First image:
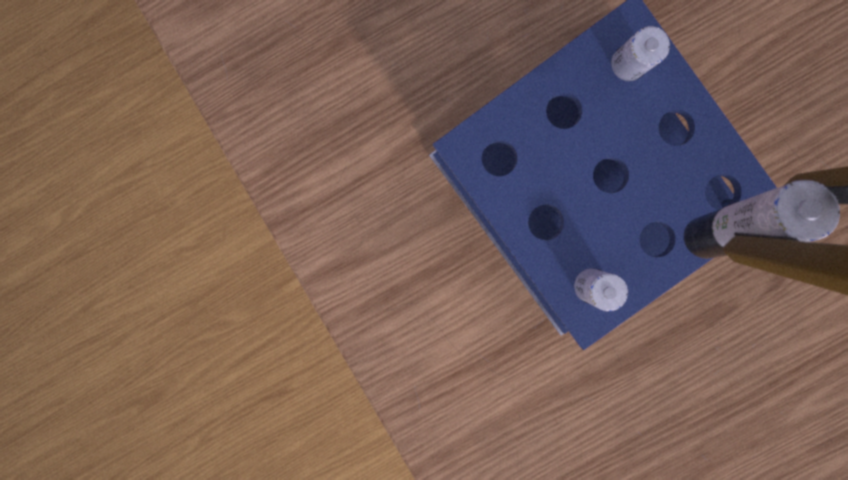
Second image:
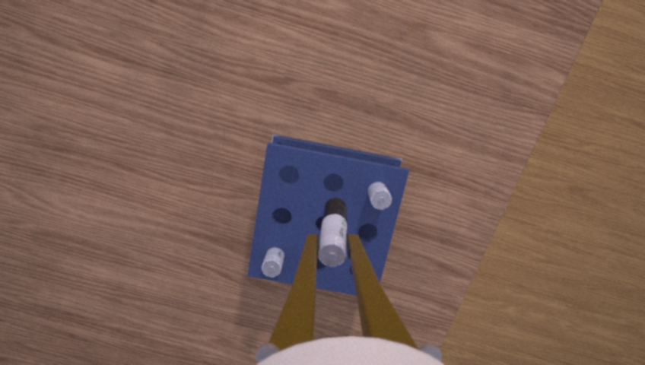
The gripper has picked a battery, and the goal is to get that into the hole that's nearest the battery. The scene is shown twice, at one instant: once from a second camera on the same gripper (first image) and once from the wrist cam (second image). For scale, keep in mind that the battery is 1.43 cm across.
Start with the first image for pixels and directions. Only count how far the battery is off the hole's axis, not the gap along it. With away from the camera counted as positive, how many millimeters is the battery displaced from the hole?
-3.5 mm

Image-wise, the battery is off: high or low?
High

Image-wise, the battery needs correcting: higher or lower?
Lower

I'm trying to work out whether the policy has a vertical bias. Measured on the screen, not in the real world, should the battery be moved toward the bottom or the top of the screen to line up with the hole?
Bottom

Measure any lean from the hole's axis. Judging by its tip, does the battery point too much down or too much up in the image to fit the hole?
down

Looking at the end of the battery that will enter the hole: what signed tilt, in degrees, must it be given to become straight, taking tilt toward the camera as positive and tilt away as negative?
5°

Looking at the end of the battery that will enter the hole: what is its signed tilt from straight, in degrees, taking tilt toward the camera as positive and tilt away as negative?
-5°
